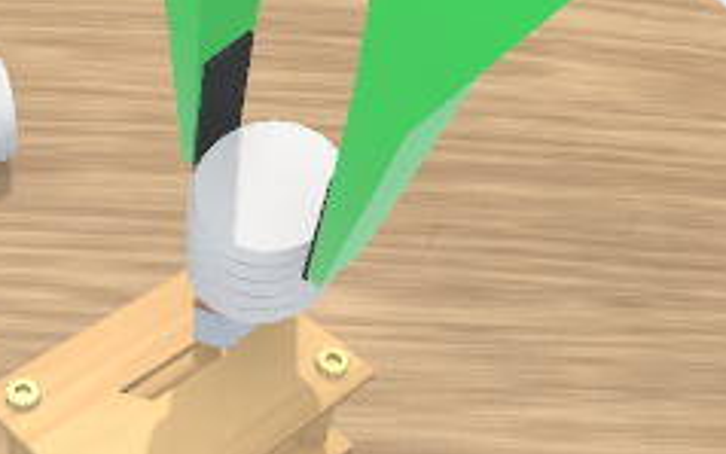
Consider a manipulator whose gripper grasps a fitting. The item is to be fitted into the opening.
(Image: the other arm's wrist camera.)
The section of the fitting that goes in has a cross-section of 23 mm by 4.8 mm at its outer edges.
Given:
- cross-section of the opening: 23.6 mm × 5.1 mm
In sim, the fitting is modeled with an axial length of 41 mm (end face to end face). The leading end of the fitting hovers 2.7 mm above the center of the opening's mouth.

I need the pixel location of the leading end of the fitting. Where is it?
[254, 311]

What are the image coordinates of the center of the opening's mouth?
[181, 366]

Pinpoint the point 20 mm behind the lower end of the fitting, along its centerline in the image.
[262, 254]

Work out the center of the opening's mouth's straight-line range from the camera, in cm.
21.4 cm

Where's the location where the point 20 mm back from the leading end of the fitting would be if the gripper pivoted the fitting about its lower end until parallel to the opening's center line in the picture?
[270, 222]

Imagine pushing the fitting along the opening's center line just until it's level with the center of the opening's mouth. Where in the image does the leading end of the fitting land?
[251, 323]

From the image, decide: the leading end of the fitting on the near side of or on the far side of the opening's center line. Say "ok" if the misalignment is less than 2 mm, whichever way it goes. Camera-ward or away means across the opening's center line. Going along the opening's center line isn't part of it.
Far side

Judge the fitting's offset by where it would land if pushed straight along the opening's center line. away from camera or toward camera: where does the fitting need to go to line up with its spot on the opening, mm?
toward camera, 12.2 mm

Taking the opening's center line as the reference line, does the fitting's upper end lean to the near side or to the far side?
Near side
